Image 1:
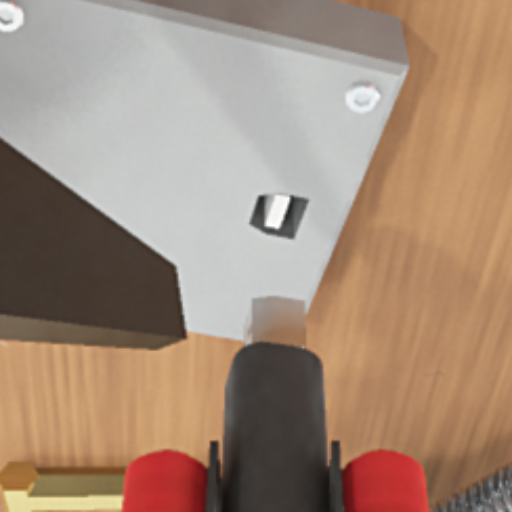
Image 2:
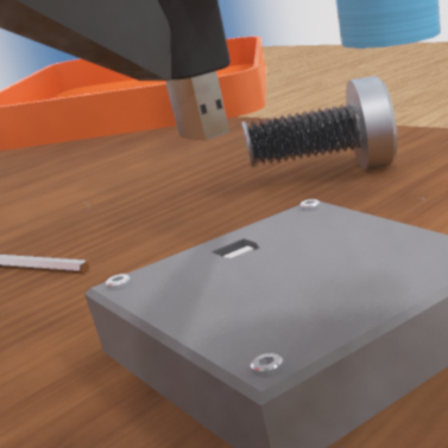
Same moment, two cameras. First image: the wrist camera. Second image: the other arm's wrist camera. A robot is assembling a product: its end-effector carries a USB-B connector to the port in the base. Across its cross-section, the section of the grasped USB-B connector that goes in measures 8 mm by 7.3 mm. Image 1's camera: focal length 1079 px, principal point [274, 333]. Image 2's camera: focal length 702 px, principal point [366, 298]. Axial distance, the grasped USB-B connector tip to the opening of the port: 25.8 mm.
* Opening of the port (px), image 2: [237, 248]
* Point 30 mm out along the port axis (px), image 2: [207, 109]
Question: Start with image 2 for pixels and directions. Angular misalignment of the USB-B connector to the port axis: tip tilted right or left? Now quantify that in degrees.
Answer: Right, 1°
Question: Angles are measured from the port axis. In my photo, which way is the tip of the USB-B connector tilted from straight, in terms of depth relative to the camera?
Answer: Away from the camera
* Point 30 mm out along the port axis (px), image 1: [282, 350]
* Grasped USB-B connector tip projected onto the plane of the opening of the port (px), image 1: [269, 201]
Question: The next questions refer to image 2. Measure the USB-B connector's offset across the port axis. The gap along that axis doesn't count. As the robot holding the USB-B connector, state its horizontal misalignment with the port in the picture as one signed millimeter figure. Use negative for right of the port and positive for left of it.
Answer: +1.1 mm
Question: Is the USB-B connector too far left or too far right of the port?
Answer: left
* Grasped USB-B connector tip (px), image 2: [207, 134]
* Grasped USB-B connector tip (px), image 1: [272, 315]
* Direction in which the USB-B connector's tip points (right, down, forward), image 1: [-0.01, -0.69, 0.72]
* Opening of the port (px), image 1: [277, 214]
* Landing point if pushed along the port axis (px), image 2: [233, 254]
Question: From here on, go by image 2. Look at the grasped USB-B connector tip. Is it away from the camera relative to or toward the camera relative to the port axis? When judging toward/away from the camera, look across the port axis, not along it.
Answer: Toward
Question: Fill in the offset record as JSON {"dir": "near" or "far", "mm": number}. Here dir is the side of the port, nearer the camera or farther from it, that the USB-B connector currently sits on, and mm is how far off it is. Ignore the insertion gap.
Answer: {"dir": "near", "mm": 2.8}
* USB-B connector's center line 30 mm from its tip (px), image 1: [274, 482]
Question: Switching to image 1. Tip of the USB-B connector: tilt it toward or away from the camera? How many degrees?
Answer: Toward, 2°
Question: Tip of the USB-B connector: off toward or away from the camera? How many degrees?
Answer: Away, 2°
